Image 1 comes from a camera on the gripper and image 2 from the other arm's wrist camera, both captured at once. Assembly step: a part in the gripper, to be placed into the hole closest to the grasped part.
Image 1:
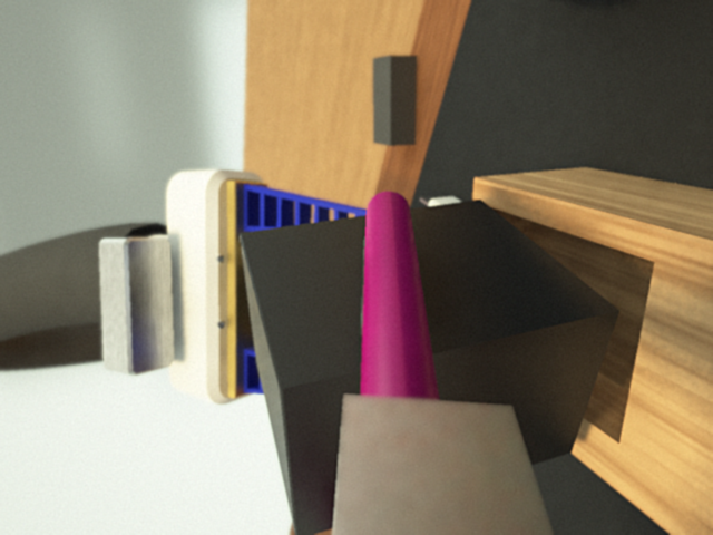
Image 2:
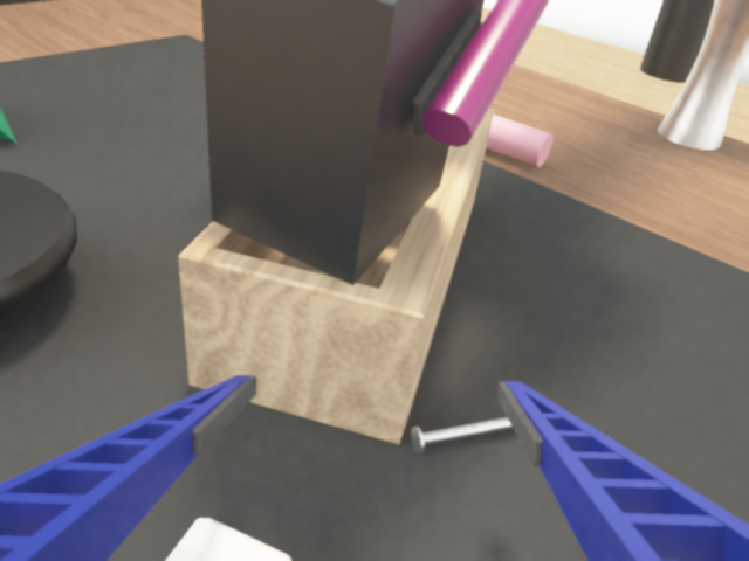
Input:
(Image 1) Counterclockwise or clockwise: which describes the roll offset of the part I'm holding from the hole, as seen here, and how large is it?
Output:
Clockwise, 12°.
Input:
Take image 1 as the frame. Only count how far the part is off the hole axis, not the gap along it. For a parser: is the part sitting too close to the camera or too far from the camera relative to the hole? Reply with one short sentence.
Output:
It is too far from the camera.
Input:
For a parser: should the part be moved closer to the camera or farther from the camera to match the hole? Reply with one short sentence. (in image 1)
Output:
It should be moved closer to the camera.
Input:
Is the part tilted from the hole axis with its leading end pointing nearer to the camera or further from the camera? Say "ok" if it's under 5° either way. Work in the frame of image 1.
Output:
Nearer
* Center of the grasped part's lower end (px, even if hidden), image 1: [523, 315]
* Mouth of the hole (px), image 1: [542, 309]
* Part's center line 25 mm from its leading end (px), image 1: [440, 333]
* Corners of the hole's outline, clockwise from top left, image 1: [483, 204], [654, 261], [619, 444], [473, 338]
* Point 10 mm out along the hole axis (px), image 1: [513, 315]
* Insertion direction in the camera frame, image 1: [0.91, -0.14, 0.39]
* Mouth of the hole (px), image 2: [330, 217]
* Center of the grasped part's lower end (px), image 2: [334, 203]
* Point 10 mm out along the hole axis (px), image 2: [332, 187]
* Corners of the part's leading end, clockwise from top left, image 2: [214, 222], [320, 141], [437, 187], [352, 285]
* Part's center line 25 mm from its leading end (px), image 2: [342, 128]
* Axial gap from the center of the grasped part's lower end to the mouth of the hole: 6 mm
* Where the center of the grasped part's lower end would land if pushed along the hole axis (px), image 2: [333, 219]
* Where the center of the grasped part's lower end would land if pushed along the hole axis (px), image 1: [539, 311]
